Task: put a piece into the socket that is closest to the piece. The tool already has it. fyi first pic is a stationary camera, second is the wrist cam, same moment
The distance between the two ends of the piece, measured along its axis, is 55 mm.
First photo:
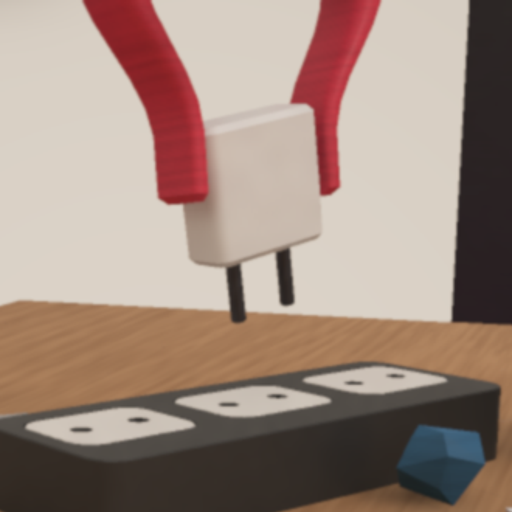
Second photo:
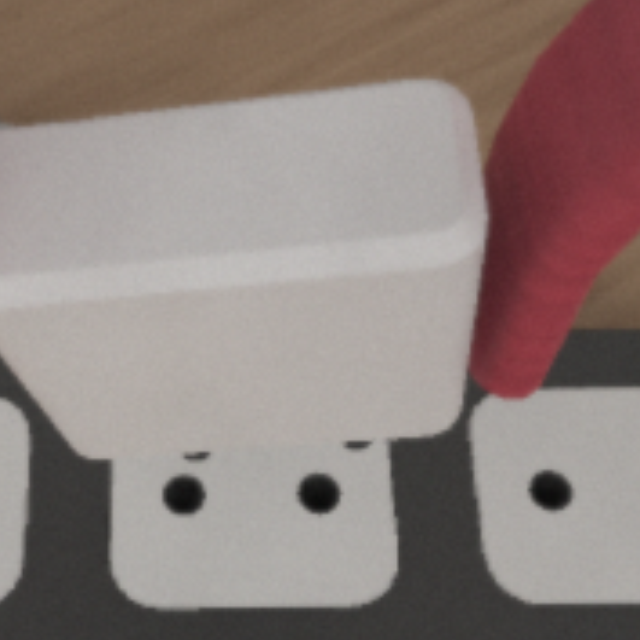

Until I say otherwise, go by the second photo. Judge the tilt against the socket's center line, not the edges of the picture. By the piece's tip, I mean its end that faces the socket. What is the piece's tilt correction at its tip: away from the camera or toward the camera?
The tip needs 3° toward the camera.
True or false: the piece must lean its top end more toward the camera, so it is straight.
False
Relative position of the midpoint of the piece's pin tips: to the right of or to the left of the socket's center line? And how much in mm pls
1.9 mm right
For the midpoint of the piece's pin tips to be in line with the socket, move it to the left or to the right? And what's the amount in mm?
1.9 mm left
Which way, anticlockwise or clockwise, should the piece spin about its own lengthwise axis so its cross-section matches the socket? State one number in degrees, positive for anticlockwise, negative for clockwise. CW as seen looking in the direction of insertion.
0
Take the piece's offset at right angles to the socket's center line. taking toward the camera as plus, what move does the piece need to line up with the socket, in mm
-1.5 mm
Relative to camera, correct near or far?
Far
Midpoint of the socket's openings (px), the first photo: [253, 400]
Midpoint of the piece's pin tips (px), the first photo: [263, 313]
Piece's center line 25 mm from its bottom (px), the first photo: [255, 225]
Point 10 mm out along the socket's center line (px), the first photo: [253, 366]
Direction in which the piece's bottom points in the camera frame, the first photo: [0.12, 0.93, 0.36]
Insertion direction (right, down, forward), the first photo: [0.00, 0.97, 0.25]
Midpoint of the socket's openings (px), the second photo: [251, 494]
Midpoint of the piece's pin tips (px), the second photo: [275, 440]
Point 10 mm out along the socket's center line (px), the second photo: [255, 469]
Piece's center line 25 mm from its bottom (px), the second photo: [250, 351]
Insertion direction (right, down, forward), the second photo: [0.01, 0.42, 0.91]
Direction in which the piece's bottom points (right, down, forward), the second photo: [0.18, 0.40, 0.90]
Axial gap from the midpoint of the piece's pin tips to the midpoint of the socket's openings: 25.3 mm
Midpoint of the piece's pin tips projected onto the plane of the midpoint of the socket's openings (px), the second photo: [263, 506]
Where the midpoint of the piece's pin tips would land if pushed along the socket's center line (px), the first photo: [261, 400]
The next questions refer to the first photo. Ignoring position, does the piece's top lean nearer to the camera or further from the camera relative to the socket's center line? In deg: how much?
7 deg nearer
